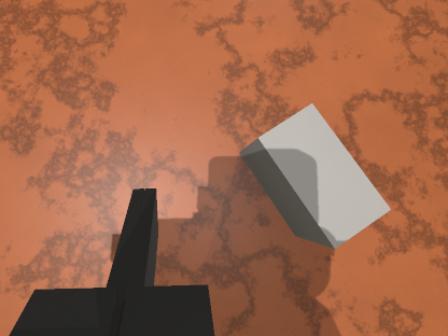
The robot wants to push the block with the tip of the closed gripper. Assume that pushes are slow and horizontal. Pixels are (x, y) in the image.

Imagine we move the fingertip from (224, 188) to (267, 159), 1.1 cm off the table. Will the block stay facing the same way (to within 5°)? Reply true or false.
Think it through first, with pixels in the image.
In the image, it goes mostly right.
The center of mass is at (302, 176). Projected to the push's height, it's at (293, 178).
The push's line passes above the center of mass.
Pushing right, above the center of mass, turns it clockwise.
Answer: false
